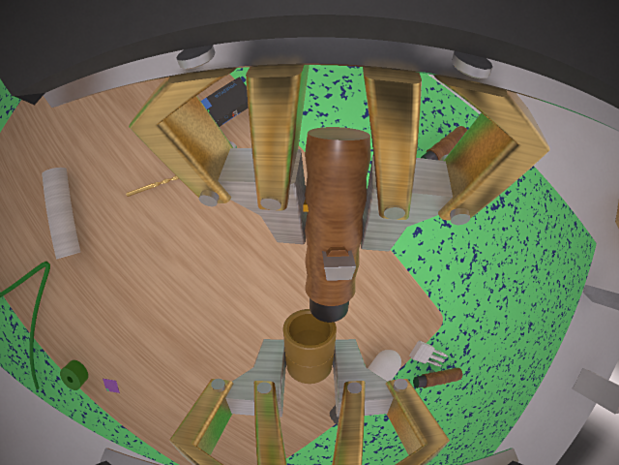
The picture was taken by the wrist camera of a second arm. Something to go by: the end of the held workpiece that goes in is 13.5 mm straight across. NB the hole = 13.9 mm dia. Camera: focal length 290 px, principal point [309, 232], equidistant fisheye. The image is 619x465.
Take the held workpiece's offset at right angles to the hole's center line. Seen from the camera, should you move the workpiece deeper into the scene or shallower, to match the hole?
Shallower
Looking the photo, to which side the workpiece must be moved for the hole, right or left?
Left
